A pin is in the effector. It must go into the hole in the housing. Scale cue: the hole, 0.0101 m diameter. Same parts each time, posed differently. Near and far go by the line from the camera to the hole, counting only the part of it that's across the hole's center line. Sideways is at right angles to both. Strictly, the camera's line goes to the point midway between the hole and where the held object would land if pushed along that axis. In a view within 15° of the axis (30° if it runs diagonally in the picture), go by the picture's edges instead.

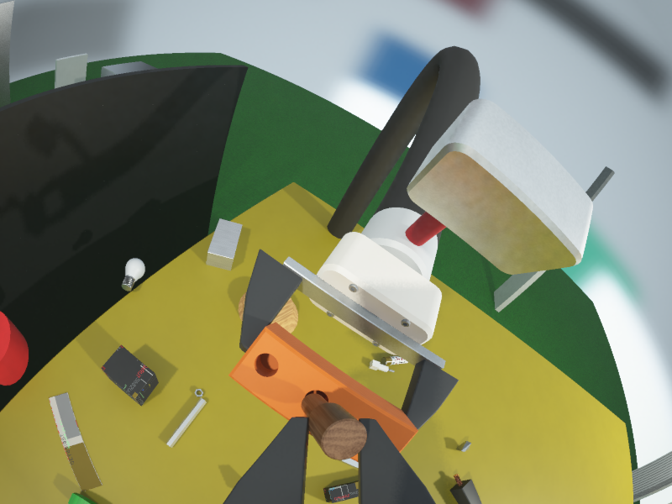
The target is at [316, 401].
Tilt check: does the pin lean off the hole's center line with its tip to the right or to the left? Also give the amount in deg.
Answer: 16.3° left

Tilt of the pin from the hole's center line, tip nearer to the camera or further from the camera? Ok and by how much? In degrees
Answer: 2.1° further

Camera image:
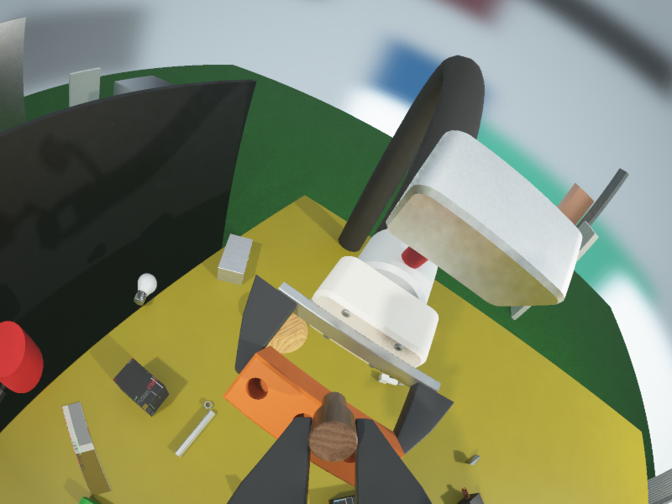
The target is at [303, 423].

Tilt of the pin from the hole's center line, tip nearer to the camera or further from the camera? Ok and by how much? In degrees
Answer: 2.0° nearer

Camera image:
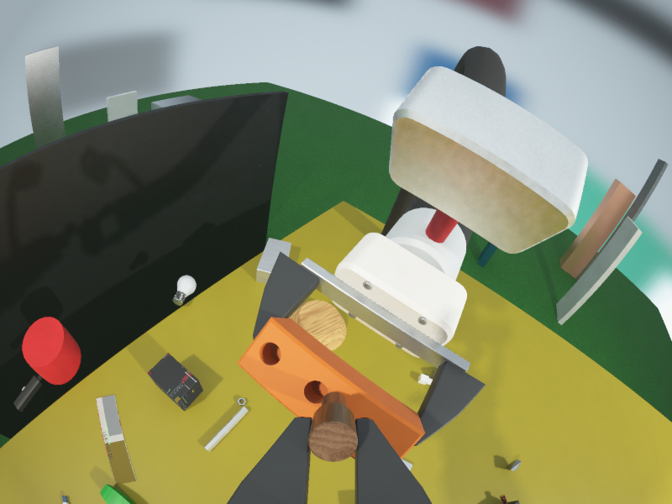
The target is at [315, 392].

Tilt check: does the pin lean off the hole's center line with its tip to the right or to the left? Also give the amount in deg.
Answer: 9.2° left

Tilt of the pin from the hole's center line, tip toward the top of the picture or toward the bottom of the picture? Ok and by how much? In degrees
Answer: 4.7° up

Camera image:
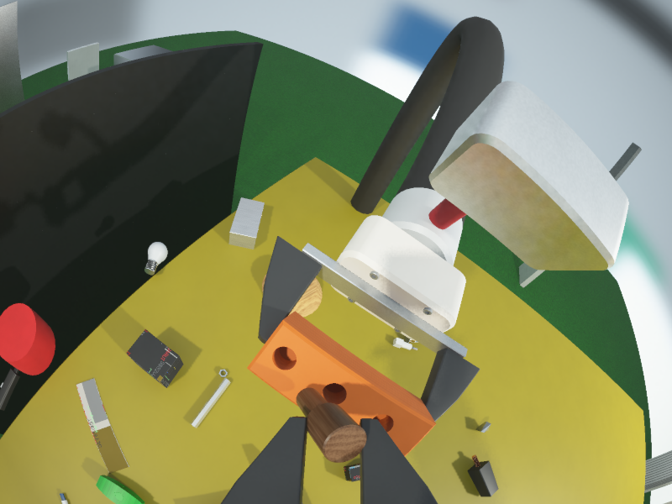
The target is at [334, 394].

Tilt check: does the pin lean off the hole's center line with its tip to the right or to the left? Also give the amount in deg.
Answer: 25.3° left

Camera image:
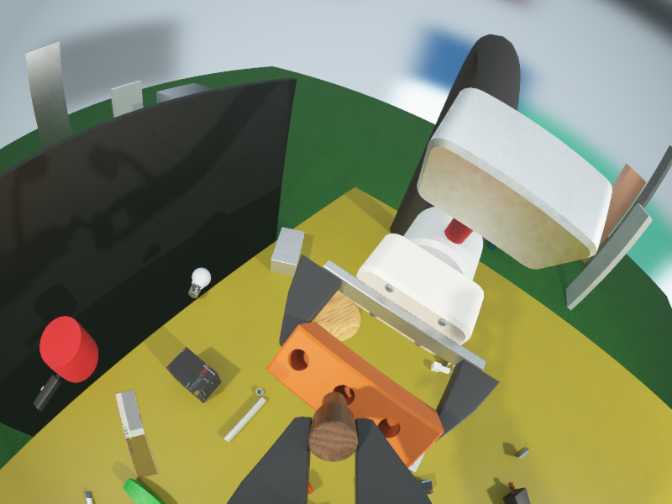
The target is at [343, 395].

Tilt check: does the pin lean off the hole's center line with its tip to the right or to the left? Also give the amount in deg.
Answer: 10.4° left

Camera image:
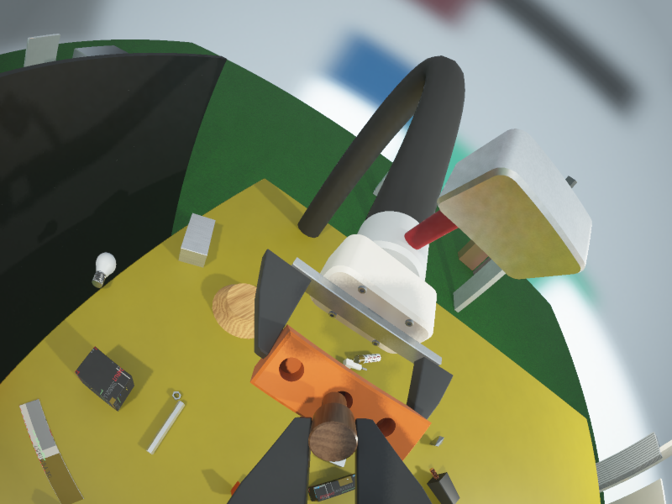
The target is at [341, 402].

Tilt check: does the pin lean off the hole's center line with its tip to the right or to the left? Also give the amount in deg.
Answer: 10.5° right

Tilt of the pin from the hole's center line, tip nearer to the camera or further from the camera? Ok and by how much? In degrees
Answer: 6.2° further

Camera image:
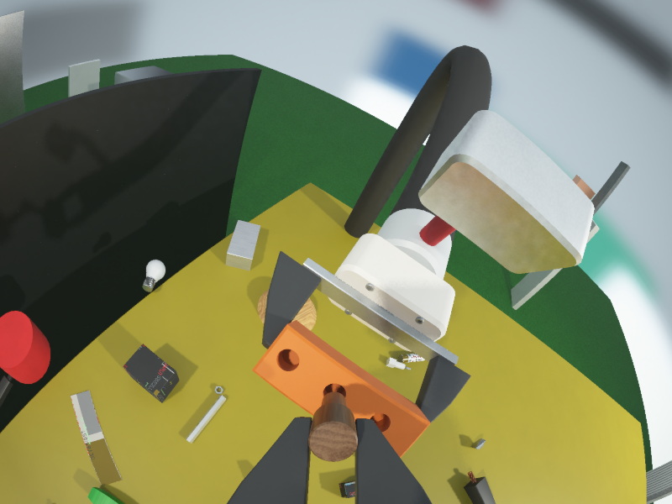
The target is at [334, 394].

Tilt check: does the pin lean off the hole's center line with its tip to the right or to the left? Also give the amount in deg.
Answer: 0.0°

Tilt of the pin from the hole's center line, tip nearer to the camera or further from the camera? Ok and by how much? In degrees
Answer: 0.0°

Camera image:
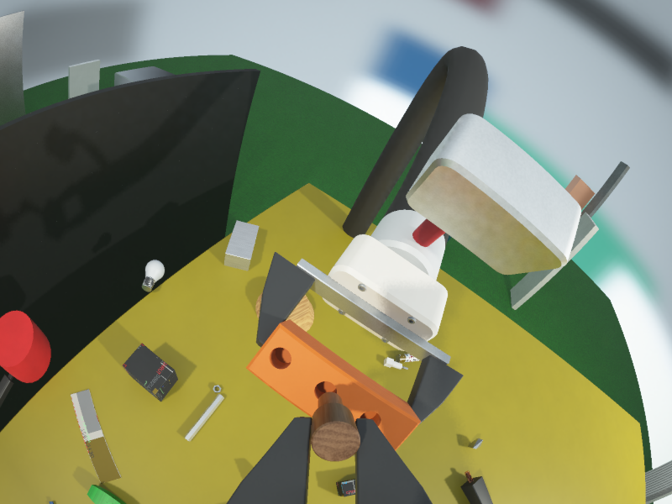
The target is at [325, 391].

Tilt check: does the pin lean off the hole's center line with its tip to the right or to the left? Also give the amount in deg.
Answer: 4.1° left

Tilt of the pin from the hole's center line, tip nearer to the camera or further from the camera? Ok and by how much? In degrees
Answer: 0.5° further
